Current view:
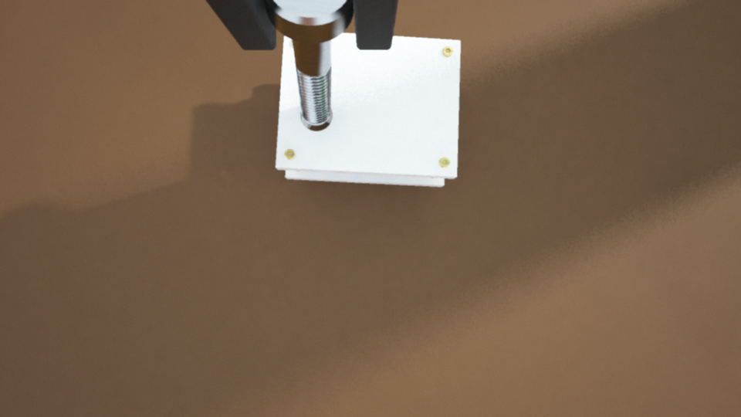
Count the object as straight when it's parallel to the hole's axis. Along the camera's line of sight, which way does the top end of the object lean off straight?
Away from the camera
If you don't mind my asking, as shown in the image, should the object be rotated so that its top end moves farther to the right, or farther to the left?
Its top end should move 6° farther to the left.
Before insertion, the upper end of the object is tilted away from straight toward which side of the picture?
Right
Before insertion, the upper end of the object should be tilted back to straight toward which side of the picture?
Left
